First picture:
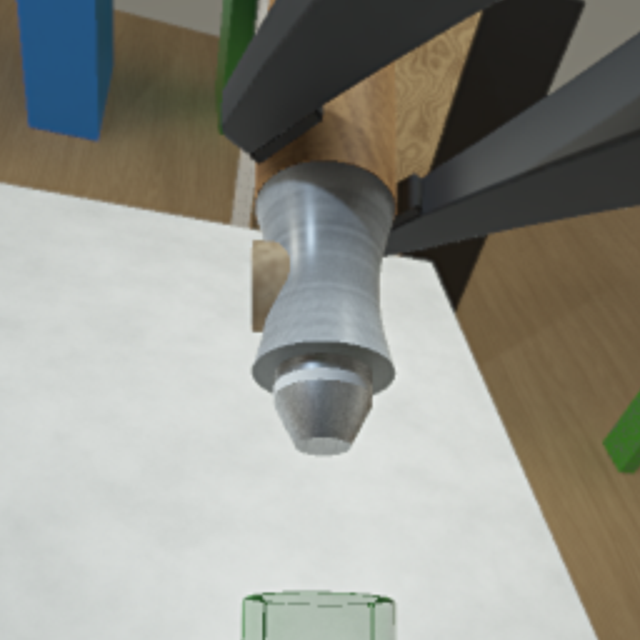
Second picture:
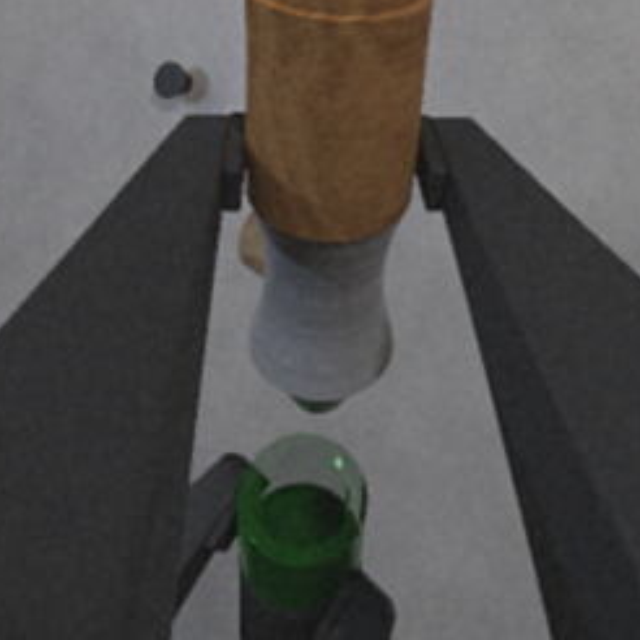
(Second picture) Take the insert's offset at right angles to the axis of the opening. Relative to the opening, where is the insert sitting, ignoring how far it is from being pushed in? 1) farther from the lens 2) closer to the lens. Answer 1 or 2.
1
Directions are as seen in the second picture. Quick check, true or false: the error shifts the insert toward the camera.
False
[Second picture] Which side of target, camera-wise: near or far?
Far.
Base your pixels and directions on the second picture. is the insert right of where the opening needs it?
yes
